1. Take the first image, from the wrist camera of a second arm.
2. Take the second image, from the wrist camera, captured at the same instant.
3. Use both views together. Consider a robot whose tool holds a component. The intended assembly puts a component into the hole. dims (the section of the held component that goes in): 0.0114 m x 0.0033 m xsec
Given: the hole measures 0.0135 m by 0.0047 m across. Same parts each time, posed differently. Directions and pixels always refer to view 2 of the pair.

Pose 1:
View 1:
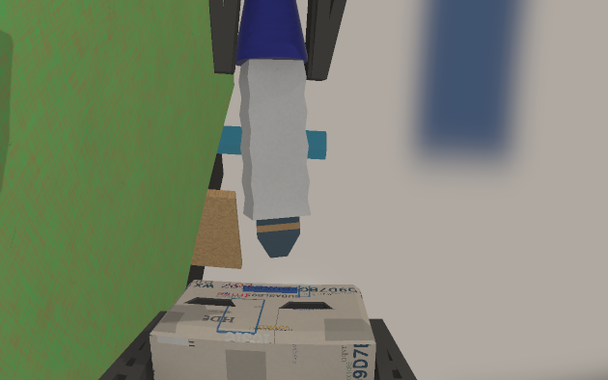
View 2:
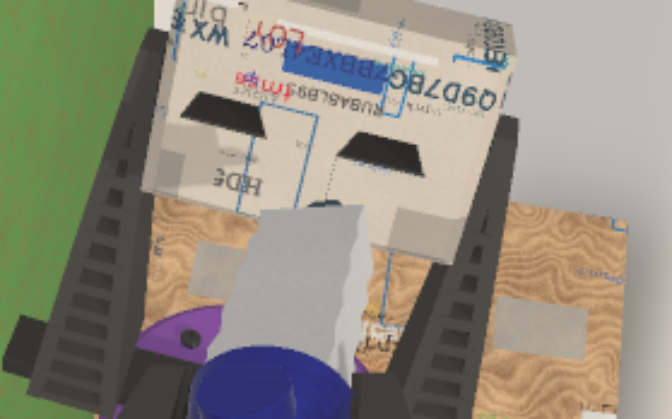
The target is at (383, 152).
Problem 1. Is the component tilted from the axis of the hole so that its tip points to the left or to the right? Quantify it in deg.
3° right
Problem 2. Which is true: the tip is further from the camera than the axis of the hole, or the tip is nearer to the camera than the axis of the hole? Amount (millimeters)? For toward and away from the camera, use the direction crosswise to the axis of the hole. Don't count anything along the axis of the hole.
2 mm further
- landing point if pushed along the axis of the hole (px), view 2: (335, 159)

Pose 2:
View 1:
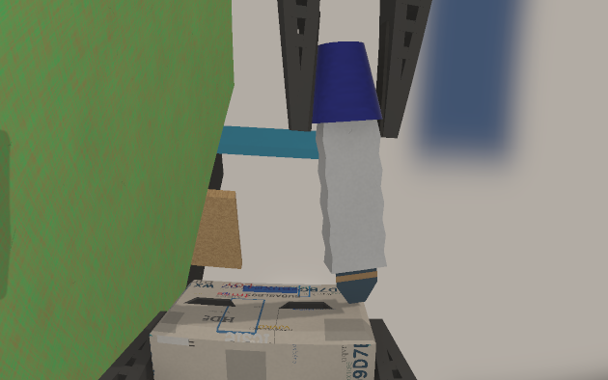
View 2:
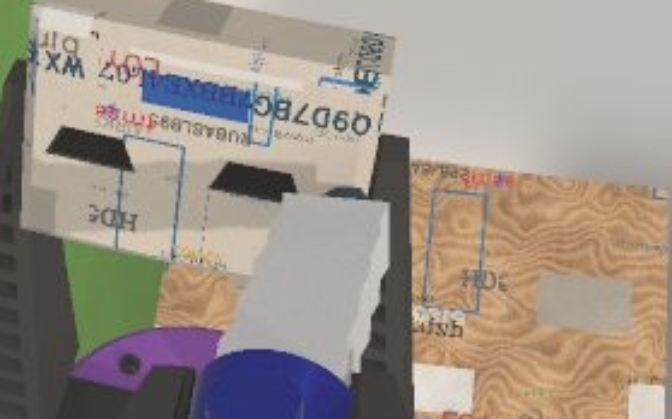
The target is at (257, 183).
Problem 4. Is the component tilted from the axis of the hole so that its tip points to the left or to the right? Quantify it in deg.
5° right
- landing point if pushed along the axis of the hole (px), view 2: (349, 189)

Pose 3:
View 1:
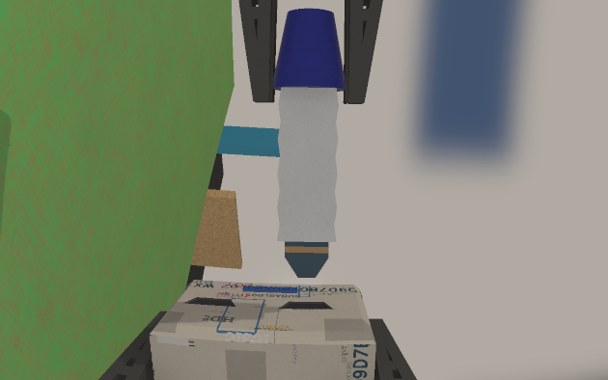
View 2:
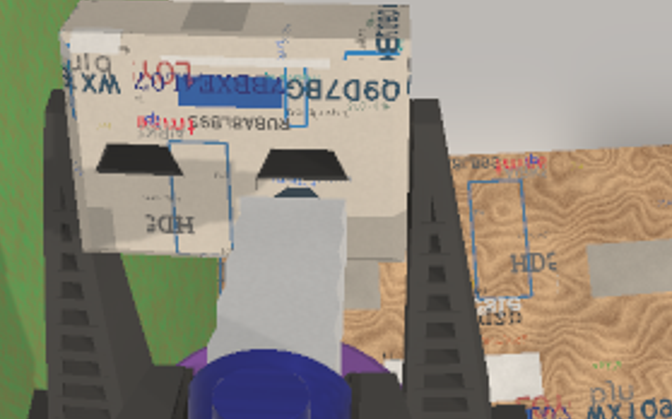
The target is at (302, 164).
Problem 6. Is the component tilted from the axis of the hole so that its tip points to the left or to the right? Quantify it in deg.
0°
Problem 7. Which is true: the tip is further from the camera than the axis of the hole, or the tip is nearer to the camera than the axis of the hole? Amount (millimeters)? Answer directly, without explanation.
0 mm
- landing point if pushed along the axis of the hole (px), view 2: (302, 164)
